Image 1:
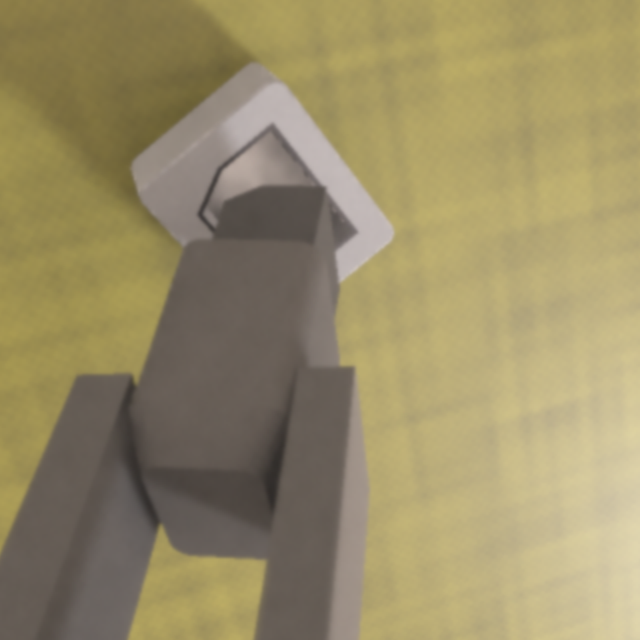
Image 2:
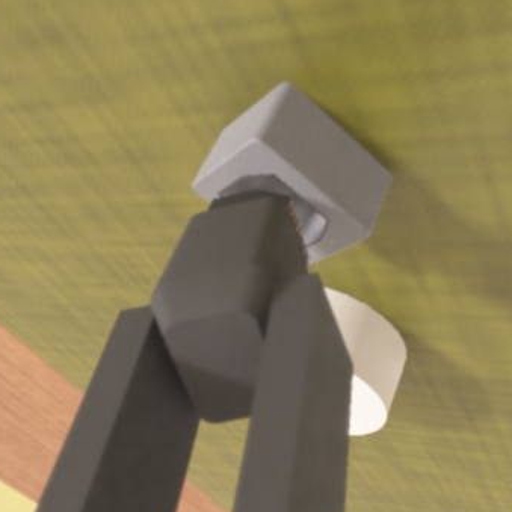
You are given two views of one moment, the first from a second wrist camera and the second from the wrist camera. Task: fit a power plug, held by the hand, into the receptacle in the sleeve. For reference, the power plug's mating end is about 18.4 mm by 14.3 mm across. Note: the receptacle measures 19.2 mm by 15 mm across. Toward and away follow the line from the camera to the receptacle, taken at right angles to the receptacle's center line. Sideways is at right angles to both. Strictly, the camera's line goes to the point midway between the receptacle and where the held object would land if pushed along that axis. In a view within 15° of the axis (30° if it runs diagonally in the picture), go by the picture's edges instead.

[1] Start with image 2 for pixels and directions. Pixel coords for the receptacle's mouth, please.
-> [278, 211]

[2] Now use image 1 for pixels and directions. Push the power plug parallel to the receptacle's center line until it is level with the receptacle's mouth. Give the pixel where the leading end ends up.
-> [273, 223]

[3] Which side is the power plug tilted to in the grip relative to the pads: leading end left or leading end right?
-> Right

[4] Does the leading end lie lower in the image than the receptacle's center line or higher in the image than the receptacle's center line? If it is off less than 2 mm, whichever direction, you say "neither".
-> neither

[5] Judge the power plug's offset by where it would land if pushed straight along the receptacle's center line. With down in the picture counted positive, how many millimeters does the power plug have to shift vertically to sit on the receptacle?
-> -1 mm

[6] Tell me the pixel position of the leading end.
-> [283, 237]

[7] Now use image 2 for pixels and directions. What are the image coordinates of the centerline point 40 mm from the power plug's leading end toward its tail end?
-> [232, 345]

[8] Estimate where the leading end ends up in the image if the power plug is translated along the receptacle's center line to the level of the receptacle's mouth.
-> [277, 207]

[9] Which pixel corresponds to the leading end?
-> [264, 234]

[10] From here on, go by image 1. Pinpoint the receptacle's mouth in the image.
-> [273, 215]

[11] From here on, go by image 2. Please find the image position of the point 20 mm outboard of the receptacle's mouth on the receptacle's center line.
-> [239, 291]

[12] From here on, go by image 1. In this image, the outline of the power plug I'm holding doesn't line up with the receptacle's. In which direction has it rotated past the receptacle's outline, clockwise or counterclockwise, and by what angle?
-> Clockwise, 30°.

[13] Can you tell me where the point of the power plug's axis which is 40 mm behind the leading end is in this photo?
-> [225, 470]

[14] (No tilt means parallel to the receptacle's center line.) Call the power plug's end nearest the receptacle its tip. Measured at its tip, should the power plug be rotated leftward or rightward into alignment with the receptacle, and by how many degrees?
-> Leftward, 21°

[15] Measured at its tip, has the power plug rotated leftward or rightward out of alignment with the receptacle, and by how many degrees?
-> Rightward, 21°

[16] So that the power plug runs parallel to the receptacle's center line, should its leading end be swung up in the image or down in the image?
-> Down

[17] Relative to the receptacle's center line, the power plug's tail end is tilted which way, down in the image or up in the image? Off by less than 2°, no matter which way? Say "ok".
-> Down
